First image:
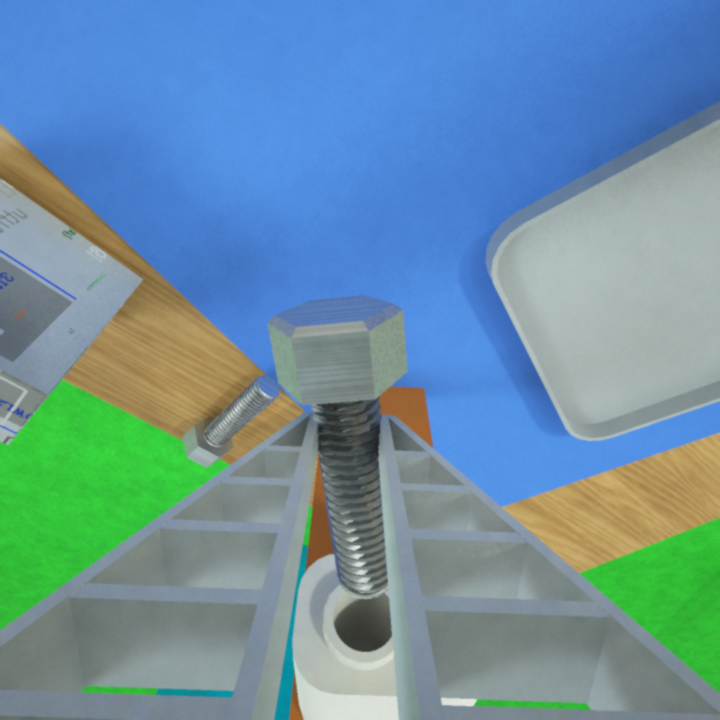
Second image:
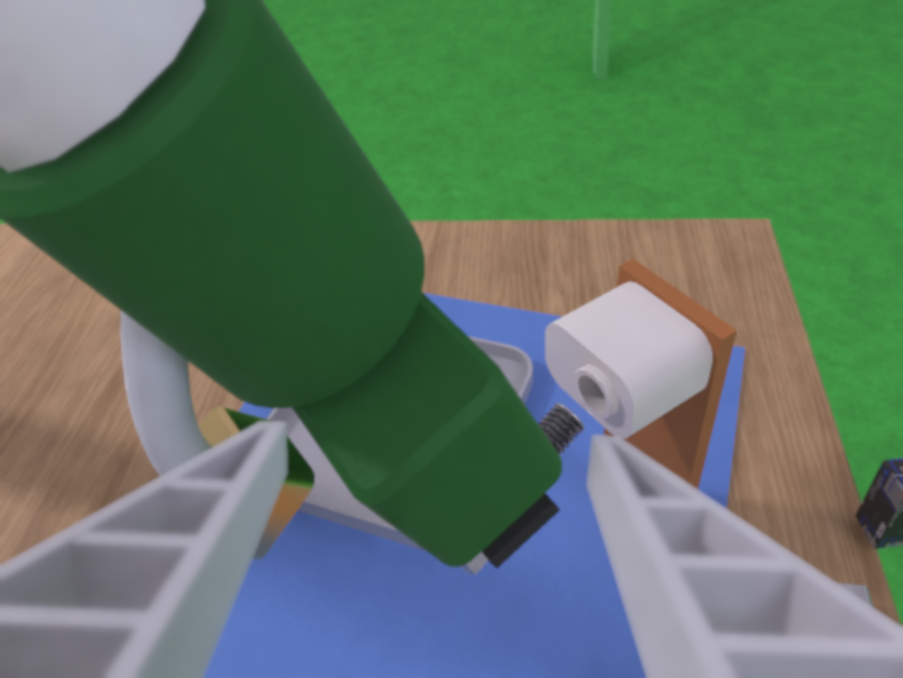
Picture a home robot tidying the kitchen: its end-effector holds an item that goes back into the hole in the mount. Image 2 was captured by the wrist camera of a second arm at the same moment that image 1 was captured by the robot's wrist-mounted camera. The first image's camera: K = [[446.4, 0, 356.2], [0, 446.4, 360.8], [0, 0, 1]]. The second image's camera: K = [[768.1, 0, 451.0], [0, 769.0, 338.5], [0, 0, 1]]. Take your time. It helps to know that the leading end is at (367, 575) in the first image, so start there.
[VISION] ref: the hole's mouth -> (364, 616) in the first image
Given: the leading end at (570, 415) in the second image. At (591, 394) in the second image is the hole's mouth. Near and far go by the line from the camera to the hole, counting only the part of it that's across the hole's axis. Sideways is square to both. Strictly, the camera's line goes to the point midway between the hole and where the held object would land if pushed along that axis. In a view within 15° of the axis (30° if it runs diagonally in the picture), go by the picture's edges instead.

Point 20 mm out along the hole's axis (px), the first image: (368, 581)
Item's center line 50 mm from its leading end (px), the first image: (346, 407)
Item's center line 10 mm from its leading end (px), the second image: (554, 433)
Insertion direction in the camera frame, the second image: [0.83, -0.43, 0.35]
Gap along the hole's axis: 10.9 mm
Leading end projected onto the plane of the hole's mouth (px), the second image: (591, 403)
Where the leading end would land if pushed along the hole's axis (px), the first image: (365, 594)
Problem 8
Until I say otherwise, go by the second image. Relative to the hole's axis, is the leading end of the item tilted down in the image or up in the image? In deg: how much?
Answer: Up, 16°
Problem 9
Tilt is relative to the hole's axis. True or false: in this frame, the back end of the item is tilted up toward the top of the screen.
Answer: False
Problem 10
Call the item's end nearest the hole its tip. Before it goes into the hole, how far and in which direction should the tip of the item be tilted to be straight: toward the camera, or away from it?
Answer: 10° away from the camera
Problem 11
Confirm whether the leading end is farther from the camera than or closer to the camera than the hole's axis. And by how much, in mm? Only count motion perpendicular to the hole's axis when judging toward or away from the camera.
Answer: Farther, 5.0 mm
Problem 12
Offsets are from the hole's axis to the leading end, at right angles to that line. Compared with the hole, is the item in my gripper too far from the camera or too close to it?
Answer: It's too far from the camera.
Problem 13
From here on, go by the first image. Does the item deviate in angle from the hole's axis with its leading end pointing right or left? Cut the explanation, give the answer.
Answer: Right
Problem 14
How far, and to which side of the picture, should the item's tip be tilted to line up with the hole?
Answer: 10° to the left
